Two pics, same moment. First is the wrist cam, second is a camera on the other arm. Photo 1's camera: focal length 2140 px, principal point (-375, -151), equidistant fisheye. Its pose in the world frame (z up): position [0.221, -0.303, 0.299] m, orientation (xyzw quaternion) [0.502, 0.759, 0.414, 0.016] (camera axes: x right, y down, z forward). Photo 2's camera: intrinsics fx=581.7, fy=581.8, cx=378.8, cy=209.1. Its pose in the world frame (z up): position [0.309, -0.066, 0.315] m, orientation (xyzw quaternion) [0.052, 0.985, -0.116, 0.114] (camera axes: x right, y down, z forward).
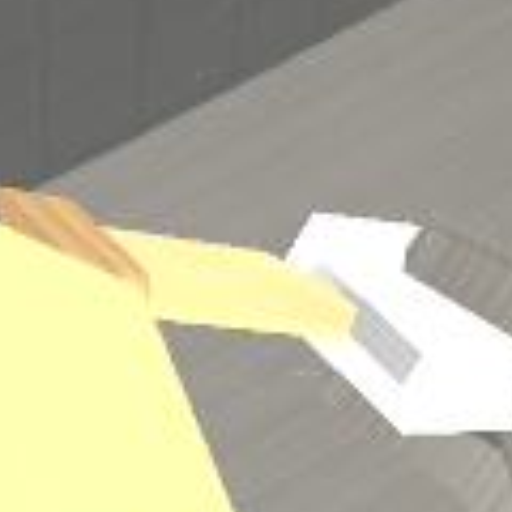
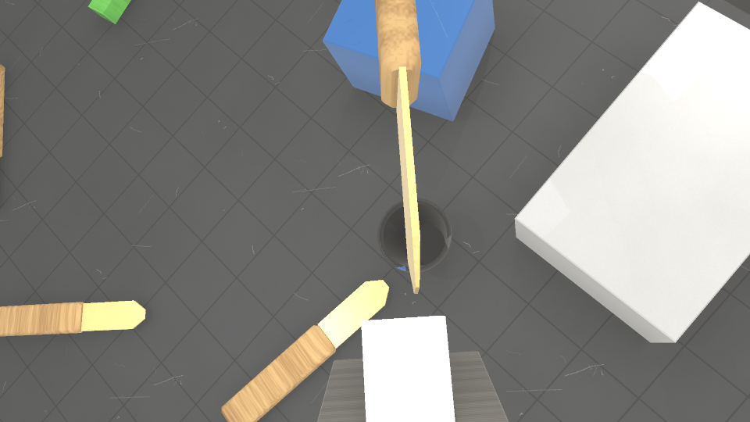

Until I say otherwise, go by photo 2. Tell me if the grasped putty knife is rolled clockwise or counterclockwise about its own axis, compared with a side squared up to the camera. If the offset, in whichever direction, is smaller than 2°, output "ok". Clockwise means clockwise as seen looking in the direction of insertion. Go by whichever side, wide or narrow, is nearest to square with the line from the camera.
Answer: counterclockwise
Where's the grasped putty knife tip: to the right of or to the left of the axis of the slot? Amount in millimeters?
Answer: right, 2.9 mm
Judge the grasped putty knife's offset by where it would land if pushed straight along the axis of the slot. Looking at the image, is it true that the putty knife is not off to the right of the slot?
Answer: No
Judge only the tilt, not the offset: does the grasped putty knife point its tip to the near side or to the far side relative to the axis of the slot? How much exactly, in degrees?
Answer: near side, 3.1°
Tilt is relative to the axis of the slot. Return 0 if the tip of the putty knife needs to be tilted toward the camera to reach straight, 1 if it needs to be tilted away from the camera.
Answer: 1
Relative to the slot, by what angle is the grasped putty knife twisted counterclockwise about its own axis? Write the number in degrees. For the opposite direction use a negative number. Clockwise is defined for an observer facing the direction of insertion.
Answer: +3.0
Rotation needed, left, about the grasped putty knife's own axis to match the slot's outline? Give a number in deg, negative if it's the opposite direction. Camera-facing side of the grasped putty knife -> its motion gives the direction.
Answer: +3.0
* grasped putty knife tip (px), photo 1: (342, 299)
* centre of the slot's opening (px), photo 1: (360, 320)
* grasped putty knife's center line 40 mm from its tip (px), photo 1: (124, 270)
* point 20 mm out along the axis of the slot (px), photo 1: (266, 315)
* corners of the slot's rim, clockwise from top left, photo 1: (320, 256), (423, 354), (401, 387), (299, 288)
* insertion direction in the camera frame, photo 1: [0.80, 0.20, 0.57]
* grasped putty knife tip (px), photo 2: (416, 290)
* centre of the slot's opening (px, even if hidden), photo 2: (403, 327)
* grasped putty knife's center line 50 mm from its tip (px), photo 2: (398, 63)
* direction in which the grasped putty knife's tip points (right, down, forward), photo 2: [0.05, 0.93, -0.35]
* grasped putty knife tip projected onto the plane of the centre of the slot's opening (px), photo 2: (419, 326)
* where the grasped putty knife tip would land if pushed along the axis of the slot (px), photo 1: (372, 301)
